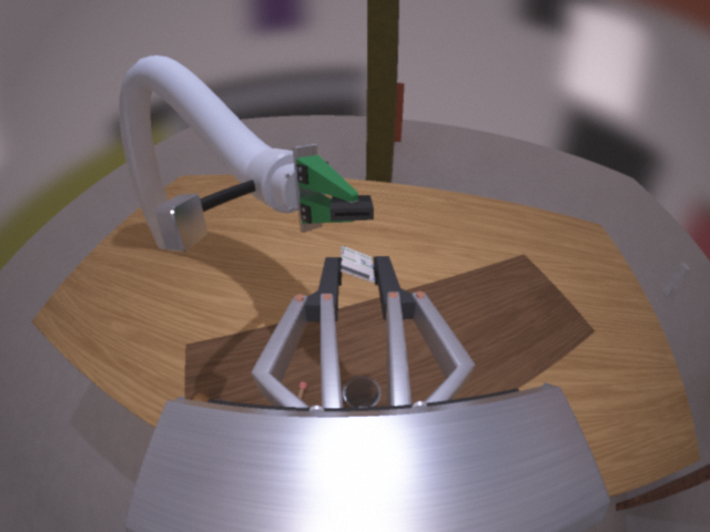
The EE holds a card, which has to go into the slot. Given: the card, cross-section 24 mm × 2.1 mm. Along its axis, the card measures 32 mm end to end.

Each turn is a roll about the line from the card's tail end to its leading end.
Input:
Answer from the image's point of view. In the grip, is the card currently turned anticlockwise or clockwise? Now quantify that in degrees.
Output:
25.4° clockwise
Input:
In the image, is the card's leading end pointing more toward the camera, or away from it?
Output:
Away
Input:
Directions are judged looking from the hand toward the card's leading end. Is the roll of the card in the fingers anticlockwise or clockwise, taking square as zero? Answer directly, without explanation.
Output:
Clockwise
